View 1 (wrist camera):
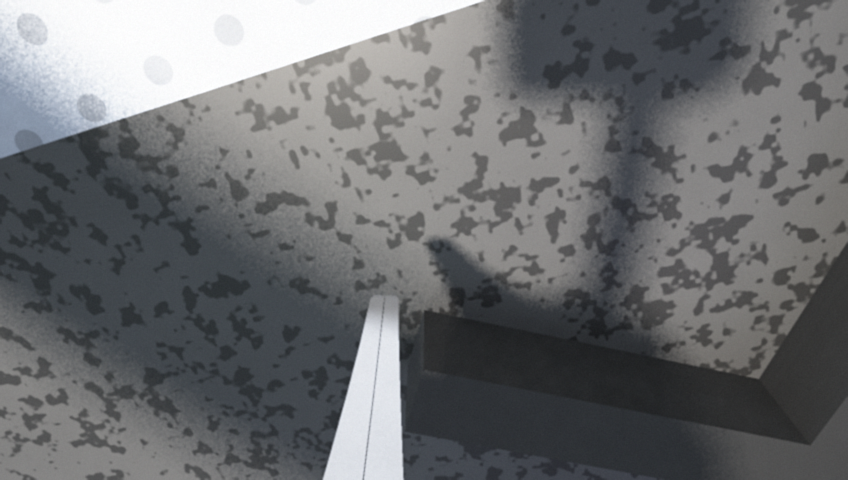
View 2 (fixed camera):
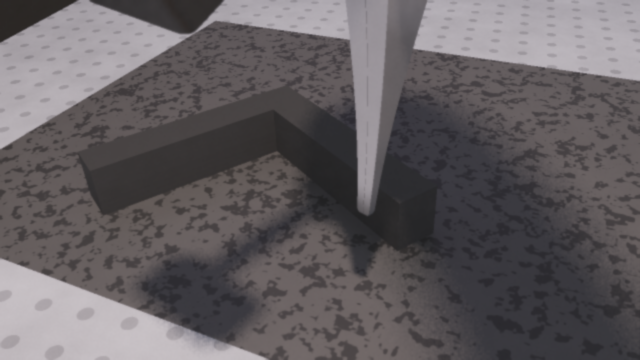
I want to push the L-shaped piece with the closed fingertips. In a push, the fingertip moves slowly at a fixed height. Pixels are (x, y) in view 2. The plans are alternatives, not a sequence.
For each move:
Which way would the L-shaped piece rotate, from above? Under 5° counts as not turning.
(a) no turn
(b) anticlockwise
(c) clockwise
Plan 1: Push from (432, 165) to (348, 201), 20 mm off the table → c
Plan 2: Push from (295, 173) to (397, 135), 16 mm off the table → b
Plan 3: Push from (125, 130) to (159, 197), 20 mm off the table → b
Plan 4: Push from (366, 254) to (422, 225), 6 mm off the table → b
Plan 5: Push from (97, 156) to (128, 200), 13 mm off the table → b
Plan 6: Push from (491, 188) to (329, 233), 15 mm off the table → c
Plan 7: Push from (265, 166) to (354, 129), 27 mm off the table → b
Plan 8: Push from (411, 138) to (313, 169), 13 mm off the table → c
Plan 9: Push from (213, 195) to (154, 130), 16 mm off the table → c
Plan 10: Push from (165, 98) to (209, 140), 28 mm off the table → b
